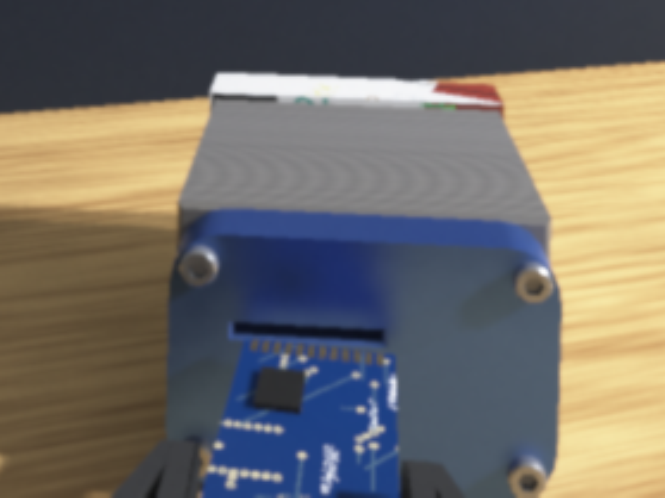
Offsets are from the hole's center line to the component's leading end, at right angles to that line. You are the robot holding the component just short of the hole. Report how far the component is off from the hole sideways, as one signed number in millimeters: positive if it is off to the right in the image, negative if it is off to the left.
+2 mm
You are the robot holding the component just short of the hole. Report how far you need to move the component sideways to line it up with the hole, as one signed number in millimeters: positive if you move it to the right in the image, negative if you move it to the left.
-2 mm
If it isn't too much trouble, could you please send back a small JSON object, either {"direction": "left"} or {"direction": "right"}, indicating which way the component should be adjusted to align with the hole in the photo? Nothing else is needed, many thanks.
{"direction": "left"}
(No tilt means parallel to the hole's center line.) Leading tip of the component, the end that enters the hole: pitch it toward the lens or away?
Toward the lens
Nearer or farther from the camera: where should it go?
nearer
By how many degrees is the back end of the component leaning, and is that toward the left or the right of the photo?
3°, toward the left.
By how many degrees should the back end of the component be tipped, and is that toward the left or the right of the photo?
3°, toward the right.
